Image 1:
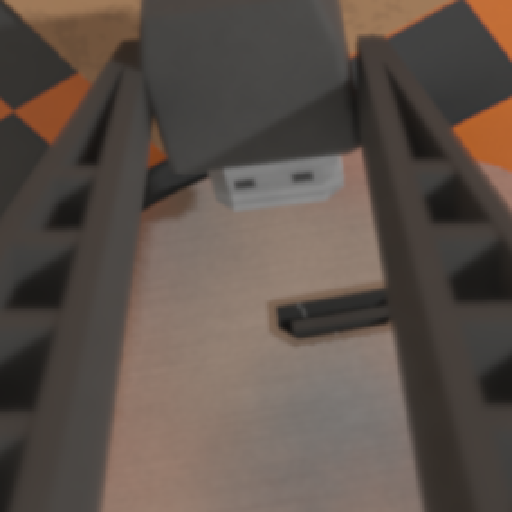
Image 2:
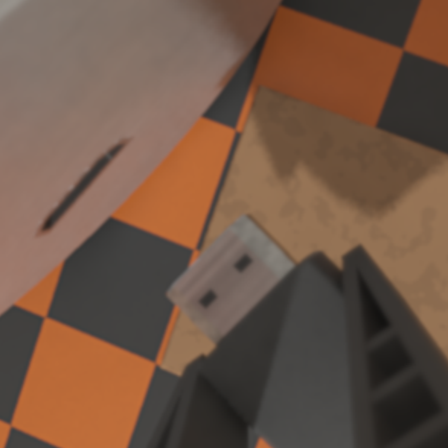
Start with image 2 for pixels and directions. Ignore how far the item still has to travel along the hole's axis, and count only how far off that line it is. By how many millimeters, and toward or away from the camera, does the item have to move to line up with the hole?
3.5 mm toward the camera.

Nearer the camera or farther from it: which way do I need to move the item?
Nearer the camera.

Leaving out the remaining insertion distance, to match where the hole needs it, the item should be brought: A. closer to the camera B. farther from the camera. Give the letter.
A

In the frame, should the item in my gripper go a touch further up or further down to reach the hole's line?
down
